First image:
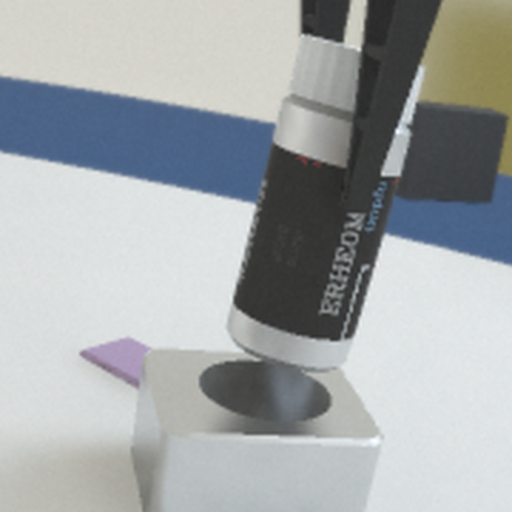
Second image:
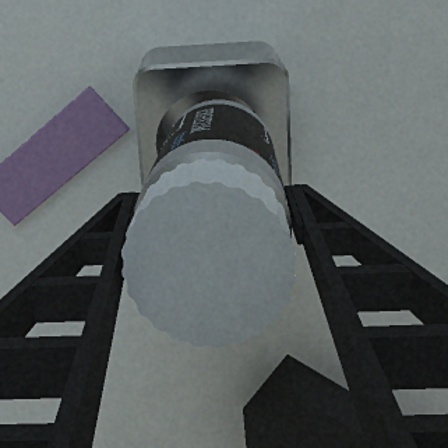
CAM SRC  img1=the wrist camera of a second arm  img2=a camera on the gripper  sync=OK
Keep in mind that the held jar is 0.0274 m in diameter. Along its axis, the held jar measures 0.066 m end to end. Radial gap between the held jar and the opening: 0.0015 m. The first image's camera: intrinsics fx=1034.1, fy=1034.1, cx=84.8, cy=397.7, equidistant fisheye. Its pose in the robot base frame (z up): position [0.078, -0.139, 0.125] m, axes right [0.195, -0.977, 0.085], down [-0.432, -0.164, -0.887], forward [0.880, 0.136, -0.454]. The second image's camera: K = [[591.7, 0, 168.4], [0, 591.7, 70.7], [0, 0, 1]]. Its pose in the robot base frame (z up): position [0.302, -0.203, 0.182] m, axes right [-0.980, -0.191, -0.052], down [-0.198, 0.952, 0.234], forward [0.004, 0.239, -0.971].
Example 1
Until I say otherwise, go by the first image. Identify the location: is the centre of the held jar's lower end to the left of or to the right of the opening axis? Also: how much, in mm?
right, 3 mm
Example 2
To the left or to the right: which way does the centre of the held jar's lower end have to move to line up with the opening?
left
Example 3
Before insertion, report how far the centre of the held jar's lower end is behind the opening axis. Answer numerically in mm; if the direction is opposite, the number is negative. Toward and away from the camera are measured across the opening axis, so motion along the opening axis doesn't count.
-2
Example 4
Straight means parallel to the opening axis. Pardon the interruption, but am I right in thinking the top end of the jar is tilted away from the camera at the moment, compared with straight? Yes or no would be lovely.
Yes
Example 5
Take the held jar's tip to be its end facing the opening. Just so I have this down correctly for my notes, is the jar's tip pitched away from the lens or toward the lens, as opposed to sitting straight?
Toward
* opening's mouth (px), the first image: (265, 389)
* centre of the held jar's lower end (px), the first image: (284, 350)
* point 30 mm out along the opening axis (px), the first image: (287, 263)
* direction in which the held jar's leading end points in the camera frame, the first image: [-0.19, 0.90, 0.39]
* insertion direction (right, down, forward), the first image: [-0.09, 0.89, 0.45]
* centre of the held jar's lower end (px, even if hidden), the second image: (219, 150)
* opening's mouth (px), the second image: (210, 143)
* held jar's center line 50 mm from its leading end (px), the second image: (211, 223)
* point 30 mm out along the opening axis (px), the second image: (212, 189)
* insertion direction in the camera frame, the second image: [0.05, -0.23, 0.97]
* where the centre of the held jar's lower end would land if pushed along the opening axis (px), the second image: (218, 136)
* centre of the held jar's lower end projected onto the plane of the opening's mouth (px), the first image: (276, 394)
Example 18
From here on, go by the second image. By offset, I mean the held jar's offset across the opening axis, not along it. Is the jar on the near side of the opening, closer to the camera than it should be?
Yes
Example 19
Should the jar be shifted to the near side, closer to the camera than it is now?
No
